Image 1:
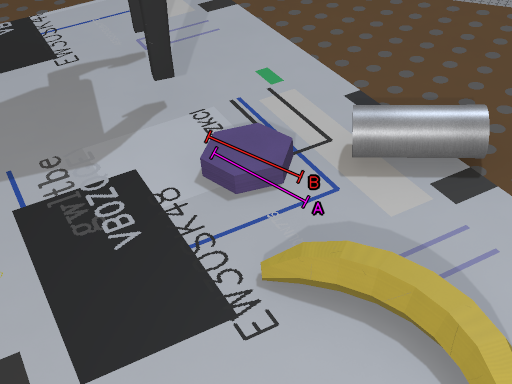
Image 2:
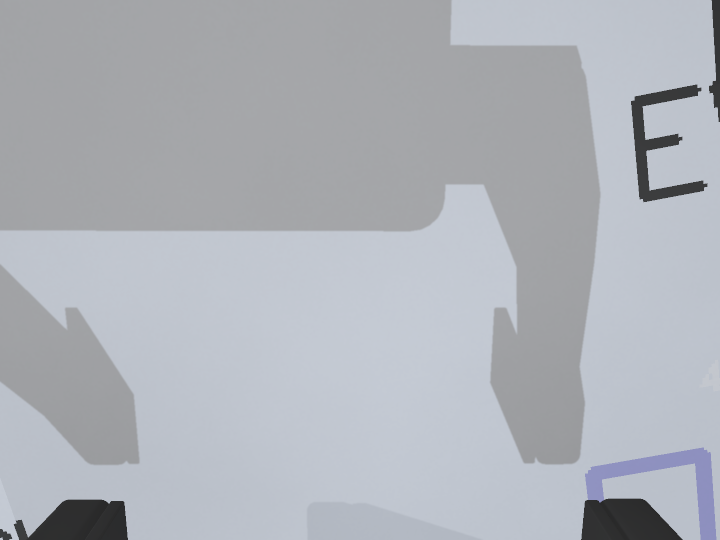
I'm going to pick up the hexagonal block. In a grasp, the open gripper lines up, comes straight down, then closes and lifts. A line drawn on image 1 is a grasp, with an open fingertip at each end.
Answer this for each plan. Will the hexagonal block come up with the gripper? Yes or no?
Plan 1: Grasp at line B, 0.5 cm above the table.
Yes
